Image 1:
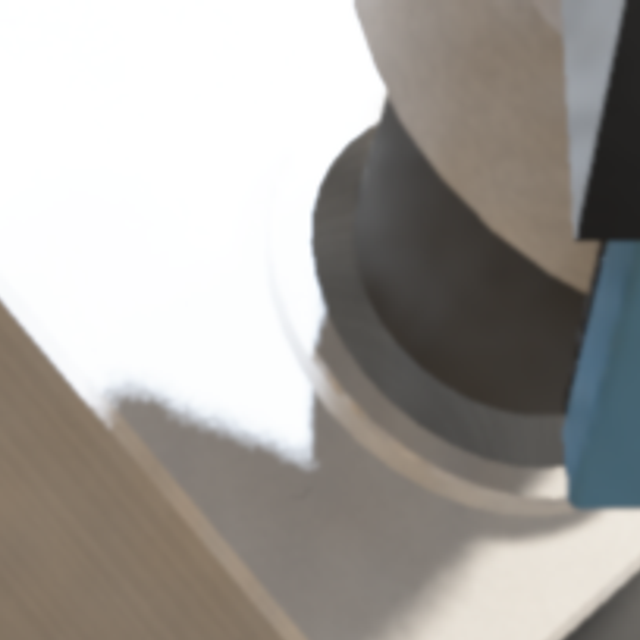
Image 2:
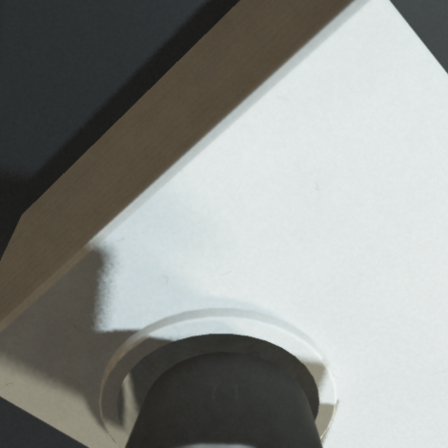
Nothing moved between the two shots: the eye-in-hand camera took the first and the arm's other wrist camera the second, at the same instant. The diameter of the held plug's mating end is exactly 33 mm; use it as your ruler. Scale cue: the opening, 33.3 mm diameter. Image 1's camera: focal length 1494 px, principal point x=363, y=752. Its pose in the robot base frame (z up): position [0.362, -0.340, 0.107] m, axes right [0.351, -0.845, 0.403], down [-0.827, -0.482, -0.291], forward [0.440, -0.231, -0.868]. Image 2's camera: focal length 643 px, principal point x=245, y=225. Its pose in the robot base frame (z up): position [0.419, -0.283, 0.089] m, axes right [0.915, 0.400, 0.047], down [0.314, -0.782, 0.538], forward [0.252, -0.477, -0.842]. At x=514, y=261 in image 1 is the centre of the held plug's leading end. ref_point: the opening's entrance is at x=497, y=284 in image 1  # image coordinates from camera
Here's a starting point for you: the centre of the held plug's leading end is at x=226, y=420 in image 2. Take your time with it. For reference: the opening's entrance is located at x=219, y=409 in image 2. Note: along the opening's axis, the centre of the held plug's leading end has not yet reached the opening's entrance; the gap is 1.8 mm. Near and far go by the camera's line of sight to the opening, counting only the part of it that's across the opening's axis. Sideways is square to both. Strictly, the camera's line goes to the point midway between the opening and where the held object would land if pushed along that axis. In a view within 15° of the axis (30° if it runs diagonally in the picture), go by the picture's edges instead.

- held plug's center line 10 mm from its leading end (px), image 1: x=566, y=188
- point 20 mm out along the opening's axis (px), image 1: x=633, y=125
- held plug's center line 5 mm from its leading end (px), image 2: x=225, y=443
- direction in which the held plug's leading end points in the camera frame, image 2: [0.01, -0.44, 0.90]
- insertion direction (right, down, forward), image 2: [-0.05, -0.54, 0.84]
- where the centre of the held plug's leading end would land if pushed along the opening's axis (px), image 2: x=226, y=411
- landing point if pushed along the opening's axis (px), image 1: x=503, y=274
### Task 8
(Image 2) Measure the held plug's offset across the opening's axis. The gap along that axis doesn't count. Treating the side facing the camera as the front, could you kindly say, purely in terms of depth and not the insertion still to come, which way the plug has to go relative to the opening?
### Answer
Toward the front
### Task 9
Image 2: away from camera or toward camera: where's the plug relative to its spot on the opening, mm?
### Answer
away from camera, 0.6 mm
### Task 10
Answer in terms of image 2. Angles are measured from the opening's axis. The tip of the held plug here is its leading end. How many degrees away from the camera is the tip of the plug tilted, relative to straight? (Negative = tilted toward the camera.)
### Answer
6°
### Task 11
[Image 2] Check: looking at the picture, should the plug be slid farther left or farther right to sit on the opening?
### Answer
Farther left
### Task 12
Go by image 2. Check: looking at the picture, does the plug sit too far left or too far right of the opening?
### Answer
Too far right
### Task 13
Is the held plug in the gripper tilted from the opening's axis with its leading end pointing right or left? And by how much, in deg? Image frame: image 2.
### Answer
3 deg right
